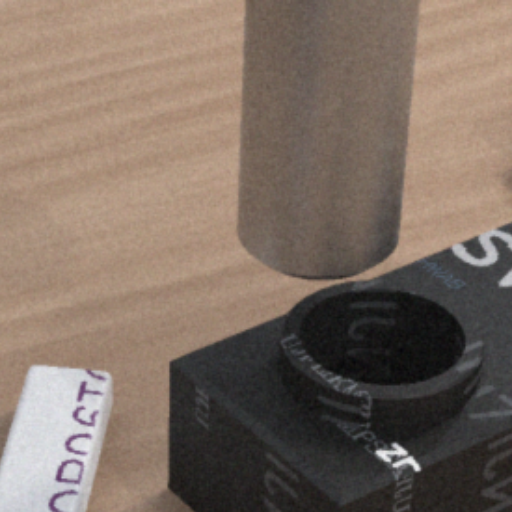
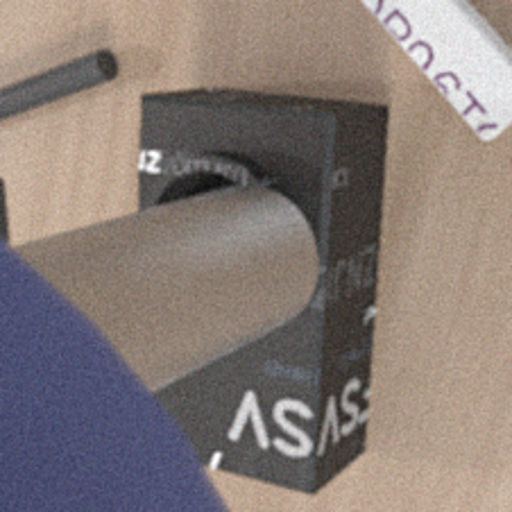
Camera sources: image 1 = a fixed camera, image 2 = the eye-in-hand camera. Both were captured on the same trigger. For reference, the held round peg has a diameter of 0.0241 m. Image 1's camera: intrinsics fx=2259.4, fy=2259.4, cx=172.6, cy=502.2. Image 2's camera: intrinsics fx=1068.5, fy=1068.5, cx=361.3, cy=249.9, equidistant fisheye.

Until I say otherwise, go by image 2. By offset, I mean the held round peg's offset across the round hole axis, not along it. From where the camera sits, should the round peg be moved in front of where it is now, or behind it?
behind

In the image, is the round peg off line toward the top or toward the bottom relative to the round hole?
Toward the bottom
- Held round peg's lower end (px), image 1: (317, 242)
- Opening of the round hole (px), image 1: (382, 335)
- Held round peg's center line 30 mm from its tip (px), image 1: (328, 62)
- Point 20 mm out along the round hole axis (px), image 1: (392, 220)
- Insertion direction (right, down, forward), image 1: [-0.01, 0.77, 0.64]
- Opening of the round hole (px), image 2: (206, 237)
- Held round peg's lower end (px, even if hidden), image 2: (258, 255)
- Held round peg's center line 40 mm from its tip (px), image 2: (113, 311)
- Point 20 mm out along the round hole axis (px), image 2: (142, 258)
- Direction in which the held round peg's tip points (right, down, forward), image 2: [0.41, -0.18, 0.90]
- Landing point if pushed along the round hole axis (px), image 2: (281, 246)
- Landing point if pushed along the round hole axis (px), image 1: (314, 288)

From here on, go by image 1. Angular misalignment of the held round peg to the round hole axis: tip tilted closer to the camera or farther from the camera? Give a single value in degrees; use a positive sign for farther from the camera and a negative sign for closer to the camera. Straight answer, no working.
0
